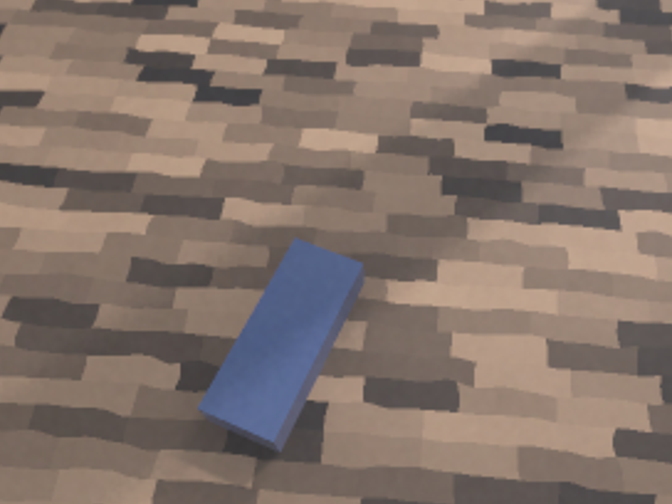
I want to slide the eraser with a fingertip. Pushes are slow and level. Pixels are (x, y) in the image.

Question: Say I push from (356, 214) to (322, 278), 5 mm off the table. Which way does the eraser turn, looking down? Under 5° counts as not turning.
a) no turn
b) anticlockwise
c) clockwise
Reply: a
